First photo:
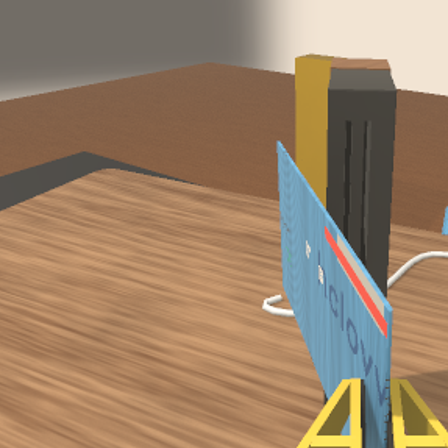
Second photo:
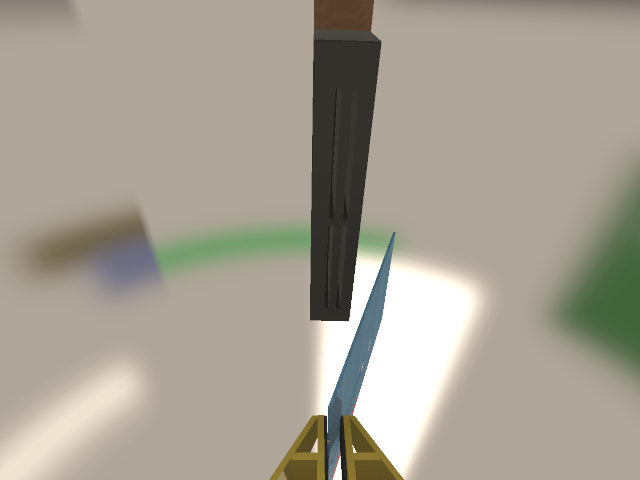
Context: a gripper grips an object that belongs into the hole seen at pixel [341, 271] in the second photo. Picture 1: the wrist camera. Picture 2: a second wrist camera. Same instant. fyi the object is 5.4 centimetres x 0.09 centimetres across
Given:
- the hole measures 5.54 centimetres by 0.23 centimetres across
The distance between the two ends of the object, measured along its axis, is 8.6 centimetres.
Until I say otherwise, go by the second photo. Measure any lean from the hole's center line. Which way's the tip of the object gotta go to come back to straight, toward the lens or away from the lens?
Toward
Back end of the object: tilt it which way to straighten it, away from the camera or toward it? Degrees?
Away from the camera, 6°
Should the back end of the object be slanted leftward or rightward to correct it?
It should be slanted rightward.
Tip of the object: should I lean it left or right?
Left.
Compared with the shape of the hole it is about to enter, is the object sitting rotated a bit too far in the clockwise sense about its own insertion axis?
No
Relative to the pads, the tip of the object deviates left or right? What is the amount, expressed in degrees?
21° right
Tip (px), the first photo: (281, 216)
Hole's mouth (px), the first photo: (347, 196)
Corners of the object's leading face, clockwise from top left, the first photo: (277, 145), (279, 145), (285, 281), (282, 282)
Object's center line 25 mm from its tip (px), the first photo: (300, 256)
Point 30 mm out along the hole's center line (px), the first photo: (346, 239)
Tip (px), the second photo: (387, 278)
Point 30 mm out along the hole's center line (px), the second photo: (344, 317)
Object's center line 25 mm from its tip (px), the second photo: (375, 314)
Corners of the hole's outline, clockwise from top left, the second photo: (342, 226), (347, 226), (339, 308), (335, 308)
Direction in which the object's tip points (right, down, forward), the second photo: [0.35, -0.52, 0.78]
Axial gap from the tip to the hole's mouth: 8.8 mm
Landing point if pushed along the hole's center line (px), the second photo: (384, 267)
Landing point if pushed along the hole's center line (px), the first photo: (284, 205)
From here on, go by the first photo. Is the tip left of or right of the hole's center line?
Left
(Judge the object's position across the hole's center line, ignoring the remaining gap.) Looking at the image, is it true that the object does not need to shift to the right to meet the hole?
No
